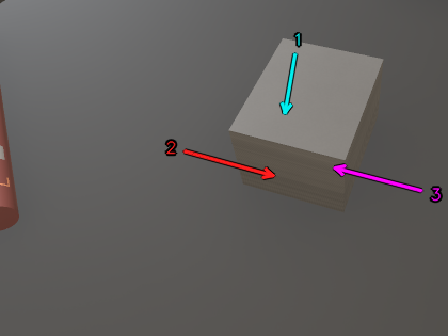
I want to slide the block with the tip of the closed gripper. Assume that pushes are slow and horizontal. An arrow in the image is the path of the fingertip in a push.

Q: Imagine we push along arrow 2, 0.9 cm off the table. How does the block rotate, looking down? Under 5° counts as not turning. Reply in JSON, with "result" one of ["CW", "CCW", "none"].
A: {"result": "CCW"}
